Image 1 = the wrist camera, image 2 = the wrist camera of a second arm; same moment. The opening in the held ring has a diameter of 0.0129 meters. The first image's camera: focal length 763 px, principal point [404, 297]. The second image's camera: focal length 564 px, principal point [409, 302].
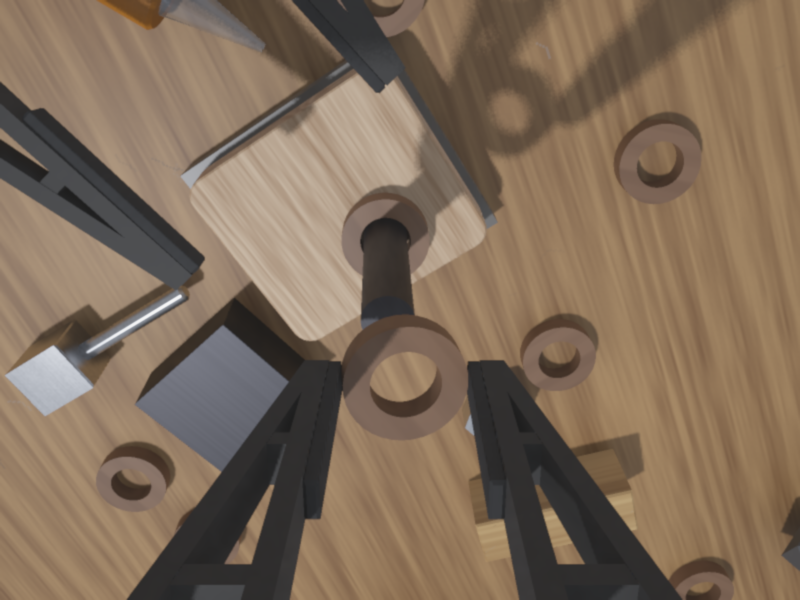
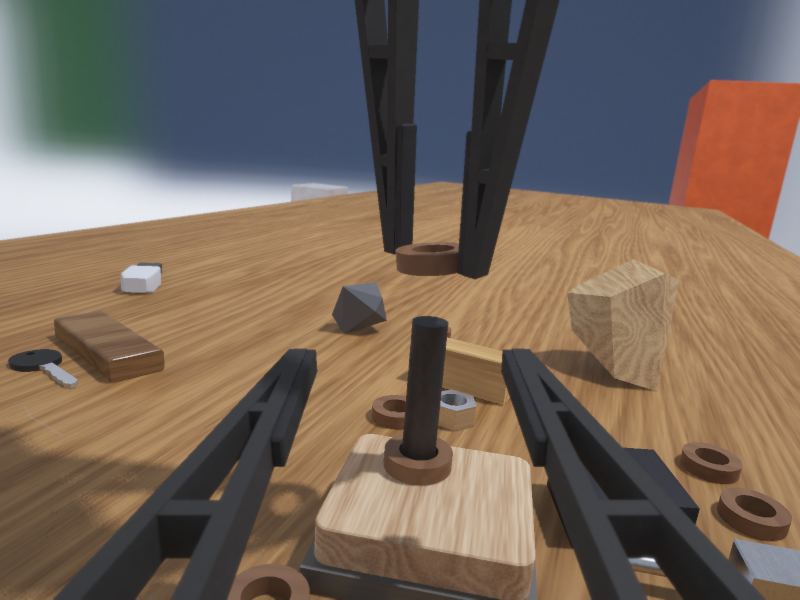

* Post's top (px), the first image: [387, 320]
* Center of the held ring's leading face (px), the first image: [401, 370]
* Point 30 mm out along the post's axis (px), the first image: [390, 403]
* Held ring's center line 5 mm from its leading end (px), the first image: [405, 382]
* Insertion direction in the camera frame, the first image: [-0.03, -0.43, 0.90]
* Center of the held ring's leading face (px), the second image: [433, 268]
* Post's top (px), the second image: [430, 321]
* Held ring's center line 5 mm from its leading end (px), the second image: [433, 251]
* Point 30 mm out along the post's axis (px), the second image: [439, 223]
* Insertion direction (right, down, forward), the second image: [-0.08, 0.96, 0.28]
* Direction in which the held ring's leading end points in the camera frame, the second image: [0.05, 0.96, 0.27]
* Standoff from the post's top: 16.0 mm
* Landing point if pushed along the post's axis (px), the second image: [429, 318]
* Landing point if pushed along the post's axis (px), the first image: [399, 329]
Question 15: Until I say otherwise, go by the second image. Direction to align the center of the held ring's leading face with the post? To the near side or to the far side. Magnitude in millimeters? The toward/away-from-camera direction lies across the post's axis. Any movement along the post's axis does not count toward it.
Near side, 3.1 mm
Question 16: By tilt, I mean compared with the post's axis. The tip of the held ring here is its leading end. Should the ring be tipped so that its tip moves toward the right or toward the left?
Its tip should move toward the left.
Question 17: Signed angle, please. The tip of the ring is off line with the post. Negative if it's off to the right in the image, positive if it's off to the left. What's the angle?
-7°
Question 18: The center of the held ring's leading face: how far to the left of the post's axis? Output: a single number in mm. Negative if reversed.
+0.5
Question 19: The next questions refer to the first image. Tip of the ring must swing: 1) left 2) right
2
